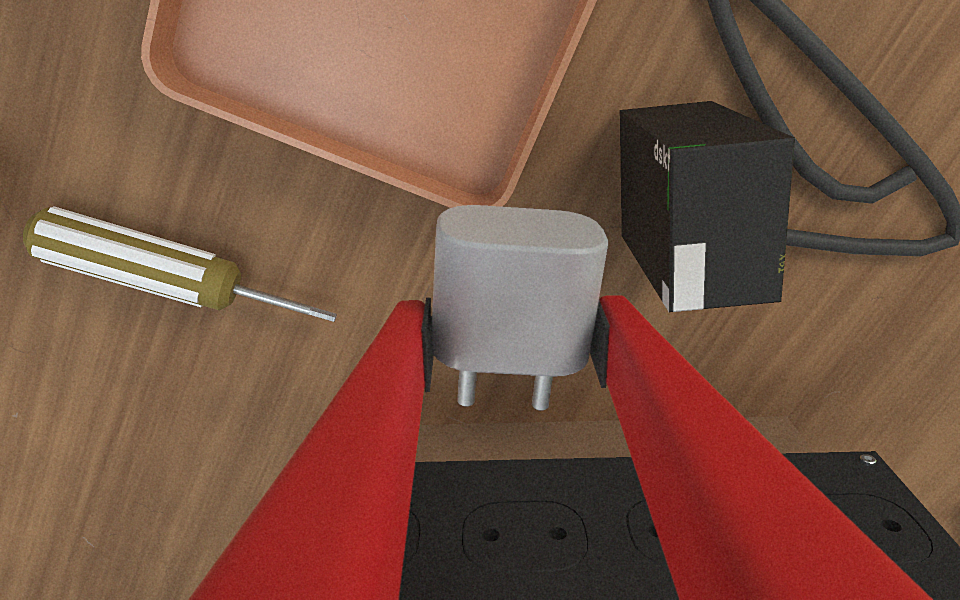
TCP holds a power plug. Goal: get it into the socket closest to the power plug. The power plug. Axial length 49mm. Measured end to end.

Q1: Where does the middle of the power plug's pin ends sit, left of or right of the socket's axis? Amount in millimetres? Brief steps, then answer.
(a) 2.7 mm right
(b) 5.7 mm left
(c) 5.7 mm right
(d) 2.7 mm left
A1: Tip at (502, 404), socket at (524, 534)
Gap along the axis ≈ 44.4 mm
Pushed straight in, it lands at (504, 539)
Its miss has a component of 20.1 px left
Scale that way ≈ 3.55 px/mm
Offset = 20.1 / 3.55 = 5.7 mm
Final answer: b
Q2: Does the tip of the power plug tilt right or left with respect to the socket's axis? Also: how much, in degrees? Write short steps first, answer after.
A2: Tip at (502, 404)
30 mm back along its center line: (514, 300)
If it were straight, that would be at (501, 296)
The difference has a component of 12.1 px right
At about 4.23 px/mm, that's 12.1 / 4.23 = 2.9 mm
Its tail end leans asin(2.9 / 30) = 6° that way, so its tip points left
Final answer: 6° left
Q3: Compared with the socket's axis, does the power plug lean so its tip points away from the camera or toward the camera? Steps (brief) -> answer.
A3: If it were straight, the power plug would be seen about 58° from end-on
It's seen about 55° from end-on
Its tail end leans 58 - 55 = 3° toward the camera, so its tip points away from the camera
Final answer: away
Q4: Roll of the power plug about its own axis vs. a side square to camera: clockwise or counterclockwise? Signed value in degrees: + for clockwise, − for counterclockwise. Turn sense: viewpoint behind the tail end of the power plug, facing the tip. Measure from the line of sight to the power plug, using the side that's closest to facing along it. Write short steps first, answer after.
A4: Across its tip, its midline runs from (457, 402) to (548, 407)
Square to the camera, that would run from (457, 399) to (548, 409)
So it's rolled about 6° counterclockwise
Final answer: -6
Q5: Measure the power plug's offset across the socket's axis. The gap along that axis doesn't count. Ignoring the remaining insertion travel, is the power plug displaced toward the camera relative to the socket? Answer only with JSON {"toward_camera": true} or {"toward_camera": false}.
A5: {"toward_camera": true}
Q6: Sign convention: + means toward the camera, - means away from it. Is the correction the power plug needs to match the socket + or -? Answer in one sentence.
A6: The correction is -.
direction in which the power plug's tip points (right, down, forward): [-0.07, 0.89, 0.46]
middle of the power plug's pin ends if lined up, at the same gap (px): (525, 399)
